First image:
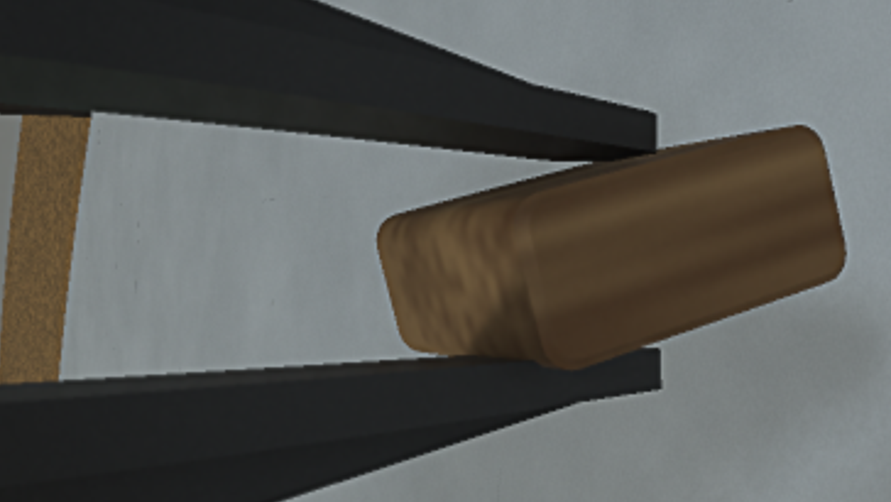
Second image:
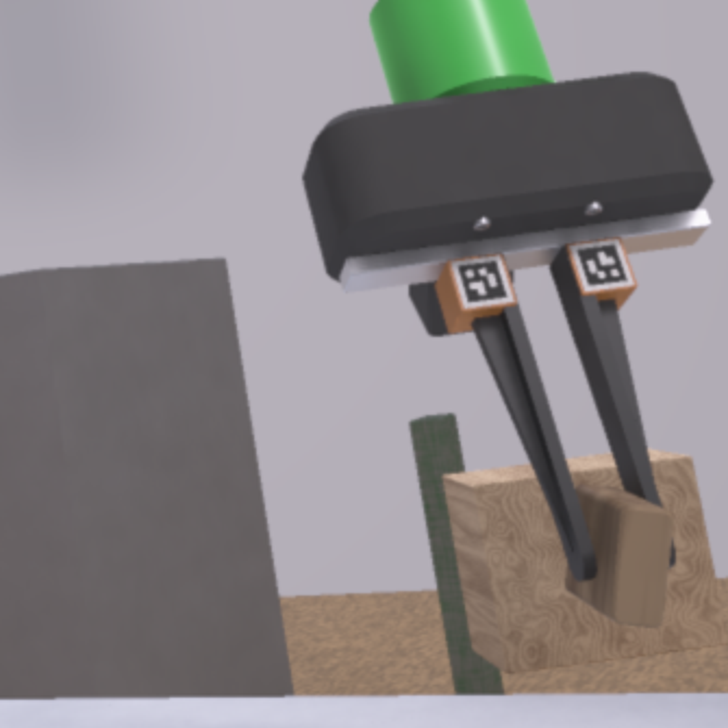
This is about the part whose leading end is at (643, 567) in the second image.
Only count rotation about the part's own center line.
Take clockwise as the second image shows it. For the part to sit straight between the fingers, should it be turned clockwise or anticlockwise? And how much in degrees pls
15 deg anticlockwise
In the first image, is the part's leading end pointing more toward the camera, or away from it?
Away
